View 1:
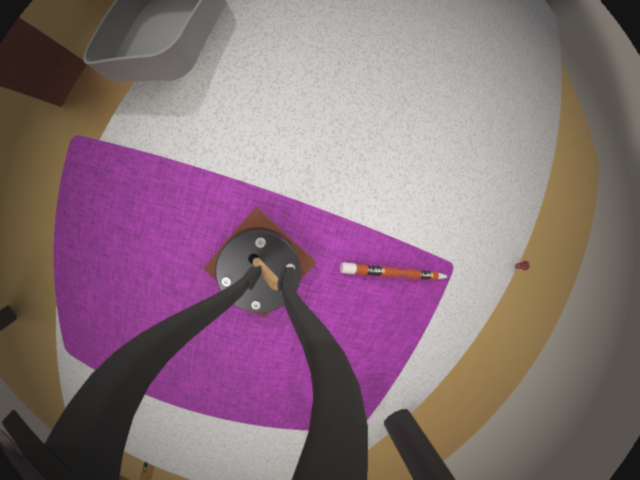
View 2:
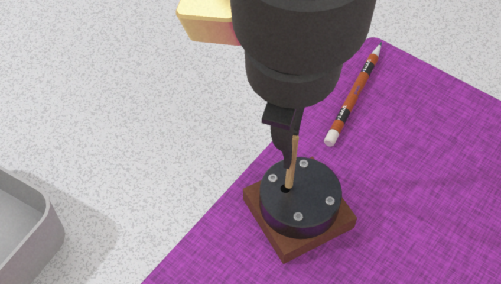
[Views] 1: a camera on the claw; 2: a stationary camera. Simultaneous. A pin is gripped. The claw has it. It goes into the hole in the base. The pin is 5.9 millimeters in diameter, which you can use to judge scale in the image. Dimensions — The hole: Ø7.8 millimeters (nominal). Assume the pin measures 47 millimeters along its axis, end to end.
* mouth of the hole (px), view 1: (253, 259)
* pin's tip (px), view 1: (257, 262)
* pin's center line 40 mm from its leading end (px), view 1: (272, 280)
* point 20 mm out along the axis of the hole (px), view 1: (251, 267)
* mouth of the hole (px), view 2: (285, 188)
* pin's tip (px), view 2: (288, 185)
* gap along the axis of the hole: 1.7 mm
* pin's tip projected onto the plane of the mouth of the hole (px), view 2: (288, 186)
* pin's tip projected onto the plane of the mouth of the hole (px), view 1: (257, 261)
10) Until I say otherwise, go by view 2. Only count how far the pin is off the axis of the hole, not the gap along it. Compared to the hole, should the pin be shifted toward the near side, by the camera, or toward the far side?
Toward the near side, 1.9 mm.
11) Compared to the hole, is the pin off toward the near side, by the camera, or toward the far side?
Toward the far side, 1.9 mm.
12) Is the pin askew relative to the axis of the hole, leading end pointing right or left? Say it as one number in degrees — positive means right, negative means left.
-1
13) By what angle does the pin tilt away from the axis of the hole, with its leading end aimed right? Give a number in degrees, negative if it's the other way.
-1
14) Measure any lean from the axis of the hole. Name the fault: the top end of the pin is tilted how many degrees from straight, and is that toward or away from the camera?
14 degrees away from the camera
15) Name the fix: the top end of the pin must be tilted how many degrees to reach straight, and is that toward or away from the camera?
14 degrees toward the camera
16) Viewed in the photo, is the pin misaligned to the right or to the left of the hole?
Right
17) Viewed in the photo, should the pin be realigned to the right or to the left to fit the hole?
Left
